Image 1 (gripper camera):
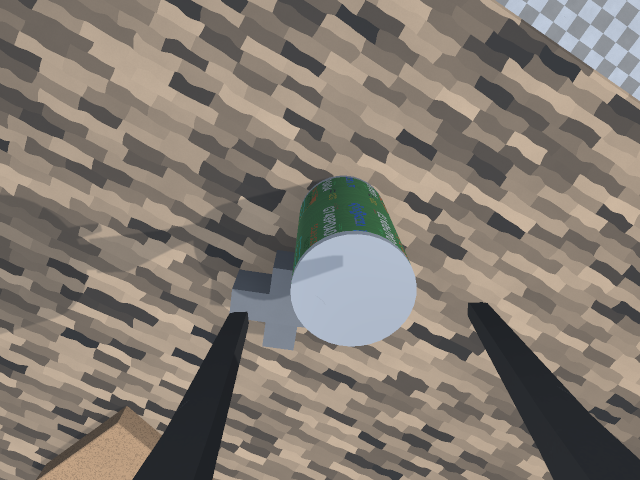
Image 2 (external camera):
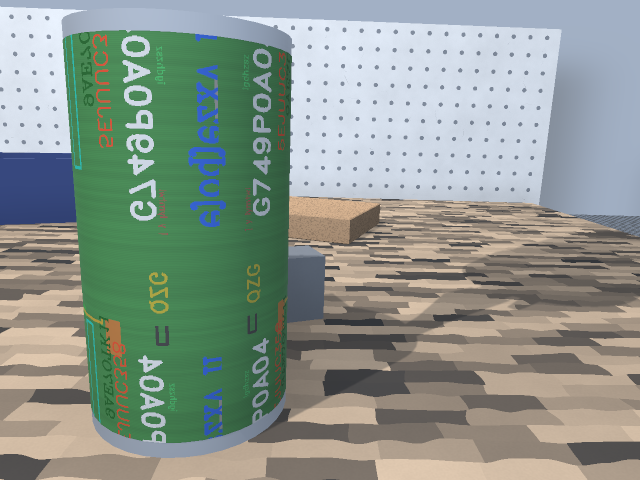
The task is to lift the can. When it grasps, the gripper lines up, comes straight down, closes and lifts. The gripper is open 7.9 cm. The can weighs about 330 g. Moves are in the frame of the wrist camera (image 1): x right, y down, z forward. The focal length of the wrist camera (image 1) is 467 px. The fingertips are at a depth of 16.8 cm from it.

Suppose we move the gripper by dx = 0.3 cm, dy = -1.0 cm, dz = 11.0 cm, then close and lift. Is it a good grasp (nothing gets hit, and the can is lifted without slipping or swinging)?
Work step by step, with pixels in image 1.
Open fingertips: (281, 270) and (414, 264)
Their height above the table: 8.6 cm
Way in: clear.
The fingers overlap it by 3.6 cm from their tips.
Width at the pads: 6.5 cm
Once gripped, the pads press on it head-on.
Weight: about 330 g
Center of mass: (346, 248), 0.2 cm horizontally from the middle of where it's gripped
The pads can hold that.
Answer: Yes

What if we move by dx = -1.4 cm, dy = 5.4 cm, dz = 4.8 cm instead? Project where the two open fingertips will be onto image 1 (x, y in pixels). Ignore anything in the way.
(232, 415) and (403, 409)

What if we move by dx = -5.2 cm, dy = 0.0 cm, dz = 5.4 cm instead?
(156, 298) and (322, 291)

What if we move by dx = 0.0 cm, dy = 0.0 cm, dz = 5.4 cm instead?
(265, 298) and (431, 291)

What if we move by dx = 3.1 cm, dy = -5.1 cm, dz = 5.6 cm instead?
(330, 190) and (495, 183)
